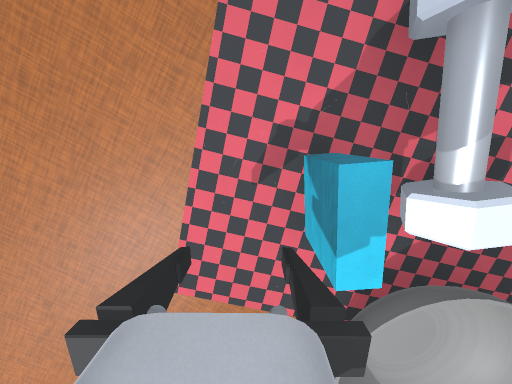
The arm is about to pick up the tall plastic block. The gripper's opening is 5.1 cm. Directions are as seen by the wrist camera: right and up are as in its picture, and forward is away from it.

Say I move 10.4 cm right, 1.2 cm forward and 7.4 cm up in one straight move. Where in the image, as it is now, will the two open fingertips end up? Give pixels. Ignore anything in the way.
(364, 130) and (445, 131)

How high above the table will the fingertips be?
3.0 cm

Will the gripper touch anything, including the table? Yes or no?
Yes
